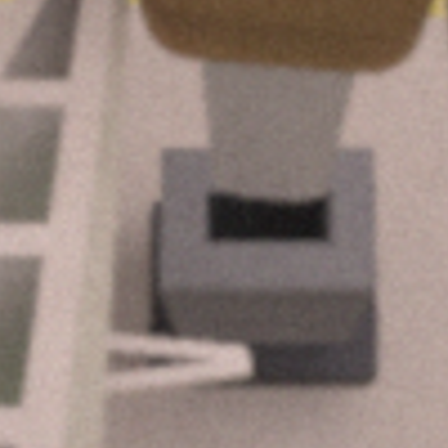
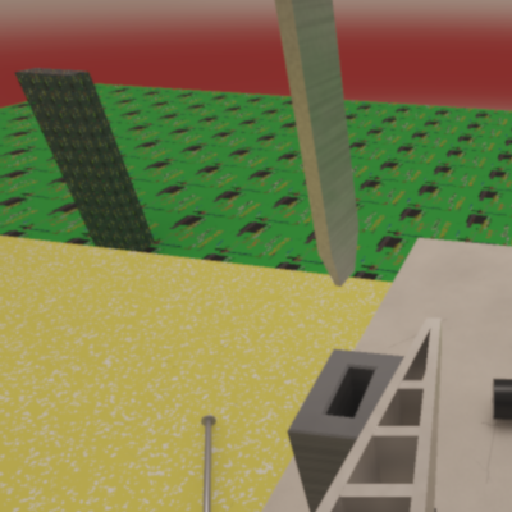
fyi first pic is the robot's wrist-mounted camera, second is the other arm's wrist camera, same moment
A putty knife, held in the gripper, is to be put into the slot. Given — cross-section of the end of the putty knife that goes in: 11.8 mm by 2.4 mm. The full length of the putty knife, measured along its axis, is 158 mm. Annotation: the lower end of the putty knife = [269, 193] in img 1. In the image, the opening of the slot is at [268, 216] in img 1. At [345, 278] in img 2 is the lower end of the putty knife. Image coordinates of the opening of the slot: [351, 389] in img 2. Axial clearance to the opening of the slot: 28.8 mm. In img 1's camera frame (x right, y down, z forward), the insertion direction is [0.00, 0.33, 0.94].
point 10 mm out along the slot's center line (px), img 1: [269, 201]
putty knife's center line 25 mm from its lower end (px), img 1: [273, 144]
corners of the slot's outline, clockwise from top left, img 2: [348, 365], [375, 368], [353, 416], [324, 412]
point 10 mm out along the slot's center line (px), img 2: [345, 354]
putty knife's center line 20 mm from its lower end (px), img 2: [330, 172]
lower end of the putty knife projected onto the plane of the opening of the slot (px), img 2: [361, 391]
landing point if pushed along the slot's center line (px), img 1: [266, 235]

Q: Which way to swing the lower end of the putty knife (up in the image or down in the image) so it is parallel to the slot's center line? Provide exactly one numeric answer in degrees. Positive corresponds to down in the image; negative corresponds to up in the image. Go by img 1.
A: 0

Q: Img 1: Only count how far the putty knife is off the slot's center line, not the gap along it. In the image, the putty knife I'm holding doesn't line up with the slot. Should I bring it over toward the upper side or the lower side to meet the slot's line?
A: upper

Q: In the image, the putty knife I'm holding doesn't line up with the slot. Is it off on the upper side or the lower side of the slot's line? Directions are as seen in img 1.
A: lower

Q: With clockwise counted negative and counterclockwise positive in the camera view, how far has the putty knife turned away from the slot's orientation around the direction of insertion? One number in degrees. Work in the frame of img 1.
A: -5°

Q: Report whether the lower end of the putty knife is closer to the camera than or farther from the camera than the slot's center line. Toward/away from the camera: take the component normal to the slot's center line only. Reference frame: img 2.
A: closer

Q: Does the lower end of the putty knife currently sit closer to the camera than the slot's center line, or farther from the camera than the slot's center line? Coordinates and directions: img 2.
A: closer
